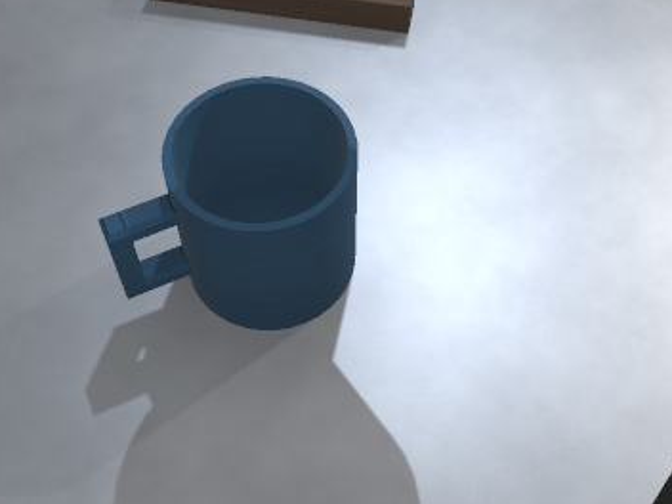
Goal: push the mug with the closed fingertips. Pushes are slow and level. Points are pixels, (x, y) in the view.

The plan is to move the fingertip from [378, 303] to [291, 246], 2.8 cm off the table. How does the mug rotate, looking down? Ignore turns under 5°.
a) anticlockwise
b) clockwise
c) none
c
